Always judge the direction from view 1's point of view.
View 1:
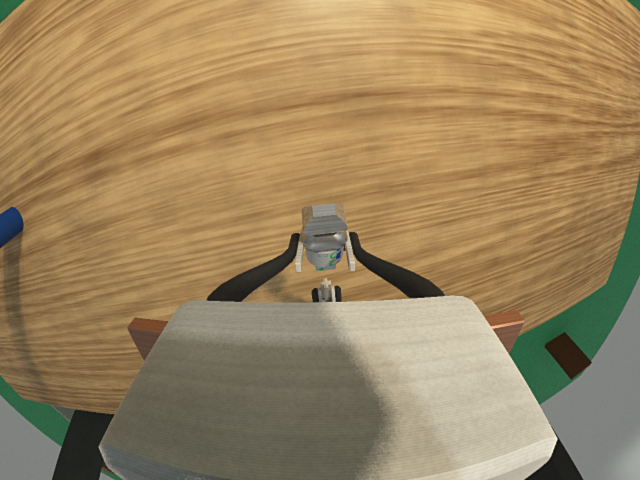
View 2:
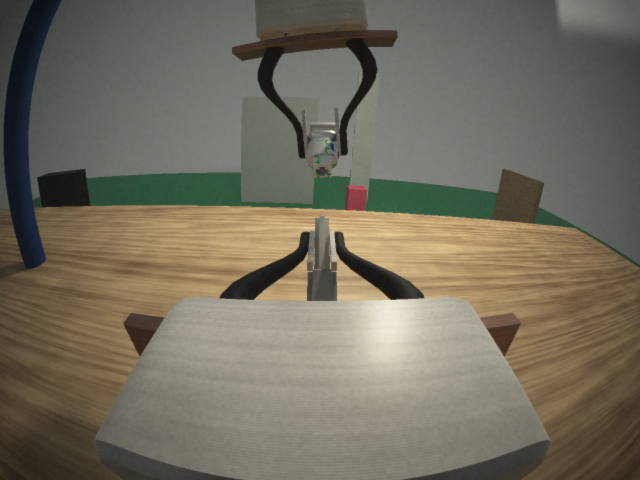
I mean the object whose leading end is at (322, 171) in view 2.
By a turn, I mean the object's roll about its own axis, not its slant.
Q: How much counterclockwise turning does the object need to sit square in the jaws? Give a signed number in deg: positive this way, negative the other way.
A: -6
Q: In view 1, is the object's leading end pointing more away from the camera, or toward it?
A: away
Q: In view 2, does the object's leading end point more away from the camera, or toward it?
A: toward
